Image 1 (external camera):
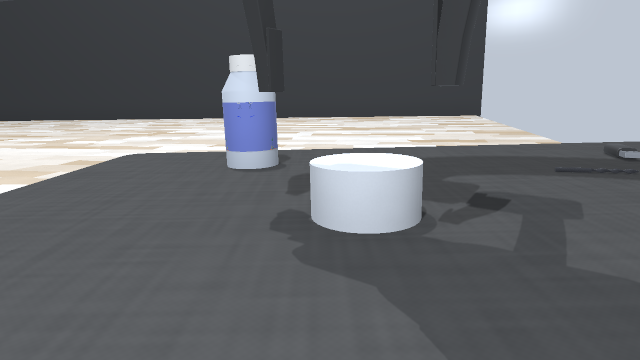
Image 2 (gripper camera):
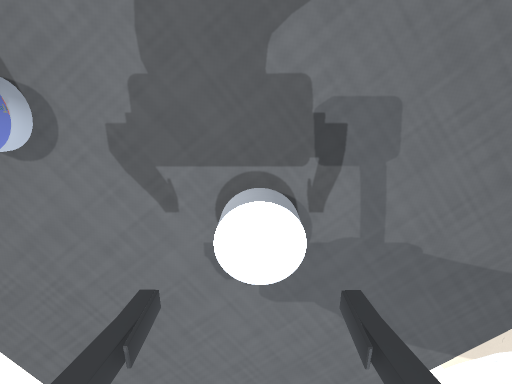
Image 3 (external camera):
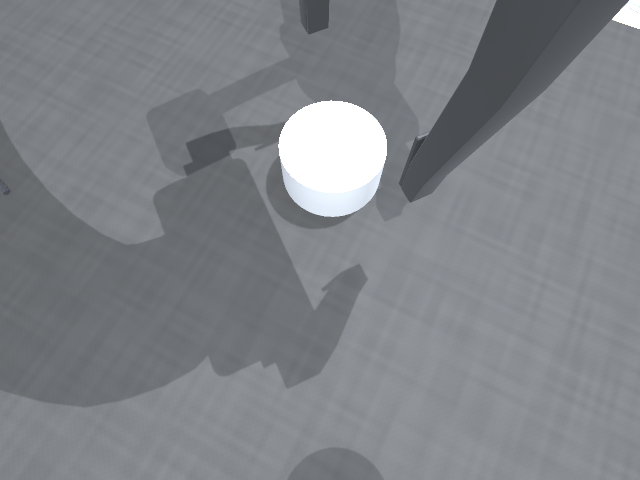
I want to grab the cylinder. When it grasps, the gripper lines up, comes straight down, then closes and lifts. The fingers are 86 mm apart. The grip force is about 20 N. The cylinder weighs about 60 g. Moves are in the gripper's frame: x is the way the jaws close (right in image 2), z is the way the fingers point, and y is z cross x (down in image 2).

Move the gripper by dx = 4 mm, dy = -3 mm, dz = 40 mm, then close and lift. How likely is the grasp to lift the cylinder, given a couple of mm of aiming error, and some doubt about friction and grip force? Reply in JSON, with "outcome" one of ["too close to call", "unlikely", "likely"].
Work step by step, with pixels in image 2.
Open fingertips: (189, 250) and (328, 250)
Their height above the table: 23 mm
Way in: clear.
The fingers overlap it by 5 mm from their tips.
Width at the pads: 54 mm
Once gripped, the pads press on it about 5° from head-on.
Weight: about 60 g
Center of mass: (259, 234), 6 mm horizontally from the middle of where it's gripped
The pads can hold that.
Answer: {"outcome": "likely"}

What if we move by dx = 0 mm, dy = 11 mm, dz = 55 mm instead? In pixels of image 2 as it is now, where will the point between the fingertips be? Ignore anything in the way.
(252, 258)

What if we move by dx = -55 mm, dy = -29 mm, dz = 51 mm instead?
(164, 205)

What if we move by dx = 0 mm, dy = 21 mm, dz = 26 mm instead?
(251, 297)

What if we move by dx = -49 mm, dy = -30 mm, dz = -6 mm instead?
(132, 248)

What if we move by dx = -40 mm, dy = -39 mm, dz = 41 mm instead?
(183, 195)

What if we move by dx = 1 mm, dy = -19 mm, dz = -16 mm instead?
(250, 285)

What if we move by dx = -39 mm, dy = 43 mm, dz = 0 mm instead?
(175, 366)

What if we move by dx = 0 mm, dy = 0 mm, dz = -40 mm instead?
(246, 382)
